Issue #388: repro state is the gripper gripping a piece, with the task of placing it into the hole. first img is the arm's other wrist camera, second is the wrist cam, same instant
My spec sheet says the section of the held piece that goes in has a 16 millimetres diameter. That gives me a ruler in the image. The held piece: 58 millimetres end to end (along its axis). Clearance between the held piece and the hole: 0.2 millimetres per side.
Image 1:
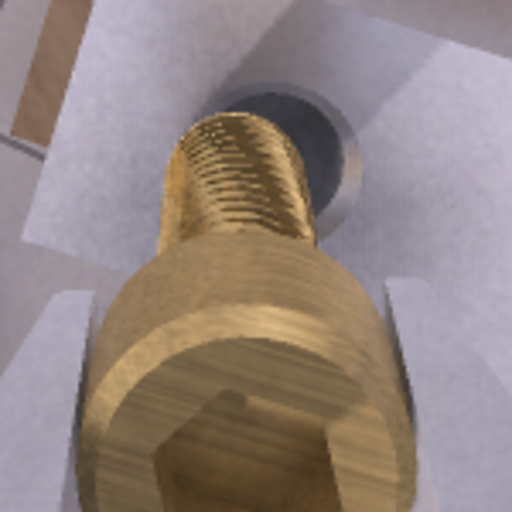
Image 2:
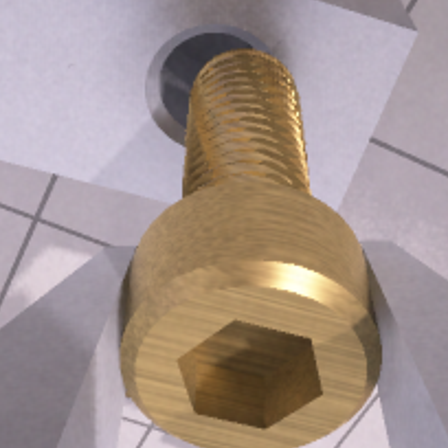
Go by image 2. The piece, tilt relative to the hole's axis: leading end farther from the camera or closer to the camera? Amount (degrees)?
closer, 1°

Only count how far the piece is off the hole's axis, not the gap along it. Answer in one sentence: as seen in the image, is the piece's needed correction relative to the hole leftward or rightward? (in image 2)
Its needed correction is leftward.

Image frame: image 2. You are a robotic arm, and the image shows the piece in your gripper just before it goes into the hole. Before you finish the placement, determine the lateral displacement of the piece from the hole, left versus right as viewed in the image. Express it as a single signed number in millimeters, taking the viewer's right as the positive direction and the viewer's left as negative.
+4.3 mm

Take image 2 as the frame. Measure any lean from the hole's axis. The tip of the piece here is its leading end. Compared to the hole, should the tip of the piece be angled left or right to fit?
Left.

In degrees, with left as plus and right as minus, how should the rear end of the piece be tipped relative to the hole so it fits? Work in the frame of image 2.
-2°
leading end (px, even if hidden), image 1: x=234, y=177
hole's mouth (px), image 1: x=272, y=168
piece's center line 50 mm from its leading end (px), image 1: x=244, y=421
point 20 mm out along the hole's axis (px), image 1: x=274, y=247
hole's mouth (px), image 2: x=214, y=91
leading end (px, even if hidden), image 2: x=244, y=97
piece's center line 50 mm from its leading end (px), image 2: x=249, y=321
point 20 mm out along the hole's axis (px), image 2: x=217, y=156
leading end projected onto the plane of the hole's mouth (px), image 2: x=243, y=90
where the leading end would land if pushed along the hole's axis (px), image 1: x=235, y=168
